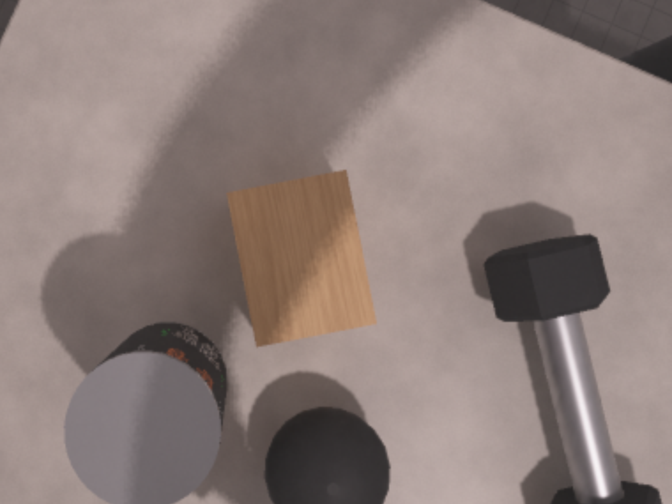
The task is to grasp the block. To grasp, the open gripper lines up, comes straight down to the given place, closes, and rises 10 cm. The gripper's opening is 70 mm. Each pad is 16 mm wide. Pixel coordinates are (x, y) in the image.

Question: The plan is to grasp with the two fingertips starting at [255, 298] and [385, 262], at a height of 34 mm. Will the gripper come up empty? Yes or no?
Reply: Yes
